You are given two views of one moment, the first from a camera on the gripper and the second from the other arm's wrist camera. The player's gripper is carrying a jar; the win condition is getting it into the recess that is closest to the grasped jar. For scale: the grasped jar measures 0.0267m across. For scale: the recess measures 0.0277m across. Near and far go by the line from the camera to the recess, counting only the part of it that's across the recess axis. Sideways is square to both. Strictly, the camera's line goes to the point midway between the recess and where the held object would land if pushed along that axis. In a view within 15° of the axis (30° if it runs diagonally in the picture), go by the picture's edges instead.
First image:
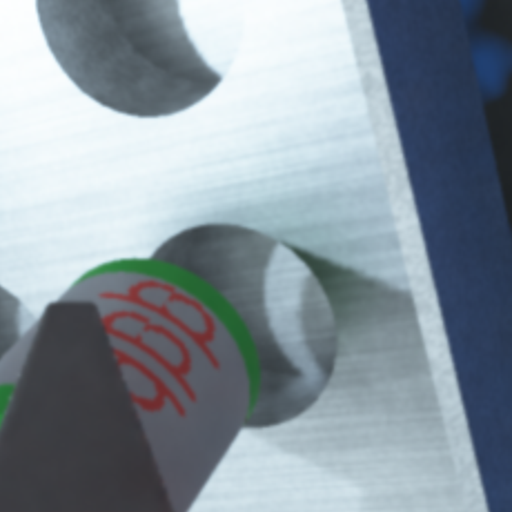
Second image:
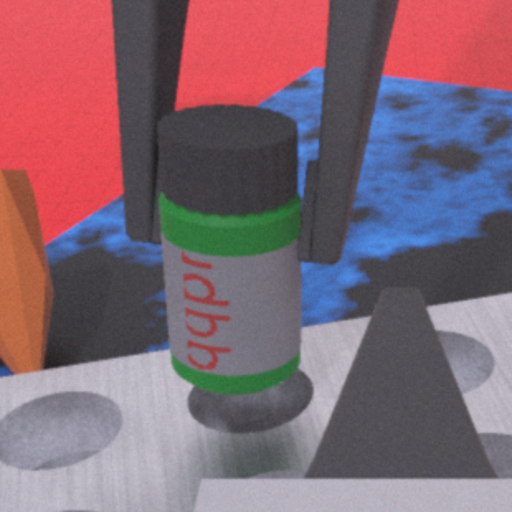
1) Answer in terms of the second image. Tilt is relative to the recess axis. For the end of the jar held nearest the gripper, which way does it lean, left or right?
right
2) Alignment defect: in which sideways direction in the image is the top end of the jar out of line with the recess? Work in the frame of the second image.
Right
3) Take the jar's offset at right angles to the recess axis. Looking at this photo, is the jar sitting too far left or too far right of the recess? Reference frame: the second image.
It's sitting too far left.
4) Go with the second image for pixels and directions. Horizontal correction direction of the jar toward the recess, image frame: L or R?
R
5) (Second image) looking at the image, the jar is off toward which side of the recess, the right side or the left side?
the left side
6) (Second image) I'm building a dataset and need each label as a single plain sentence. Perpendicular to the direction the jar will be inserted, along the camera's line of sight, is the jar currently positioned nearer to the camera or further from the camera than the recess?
It is positioned nearer to the camera.
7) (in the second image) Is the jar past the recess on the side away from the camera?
No
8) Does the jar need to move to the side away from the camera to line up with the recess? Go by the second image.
Yes
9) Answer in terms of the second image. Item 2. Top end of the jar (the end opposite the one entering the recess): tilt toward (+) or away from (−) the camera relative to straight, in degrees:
-2°
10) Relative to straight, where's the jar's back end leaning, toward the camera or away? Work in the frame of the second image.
It's leaning away from the camera.
